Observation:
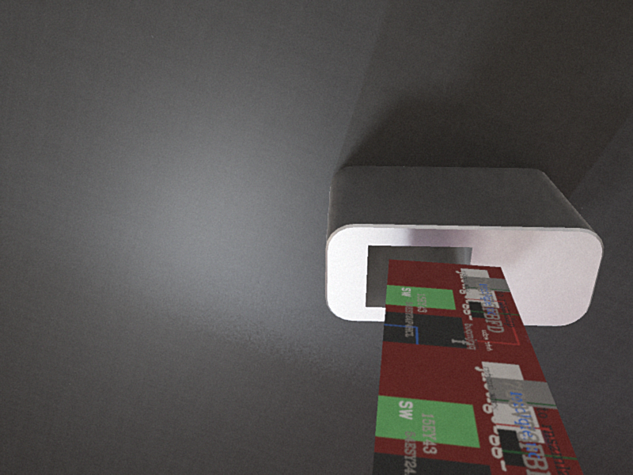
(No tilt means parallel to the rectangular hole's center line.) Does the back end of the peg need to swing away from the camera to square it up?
Yes
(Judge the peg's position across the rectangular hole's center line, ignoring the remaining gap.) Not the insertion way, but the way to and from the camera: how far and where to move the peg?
4 mm farther from the camera
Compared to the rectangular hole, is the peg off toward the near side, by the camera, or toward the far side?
Toward the near side, 4 mm.
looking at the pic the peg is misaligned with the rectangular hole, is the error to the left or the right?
to the right
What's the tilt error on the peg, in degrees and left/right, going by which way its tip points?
3° right
